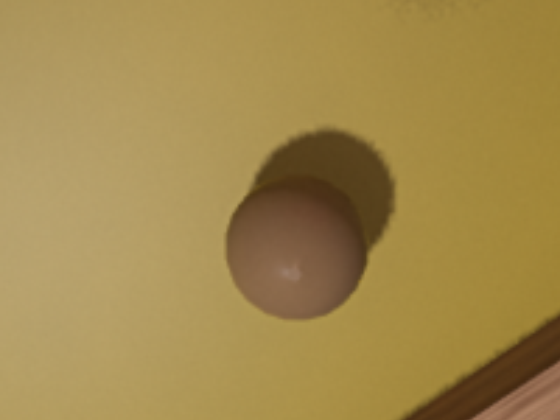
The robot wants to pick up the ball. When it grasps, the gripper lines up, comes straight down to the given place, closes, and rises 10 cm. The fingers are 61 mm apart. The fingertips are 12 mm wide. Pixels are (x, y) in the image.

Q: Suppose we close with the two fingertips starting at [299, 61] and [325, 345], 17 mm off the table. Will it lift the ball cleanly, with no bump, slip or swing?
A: Yes.
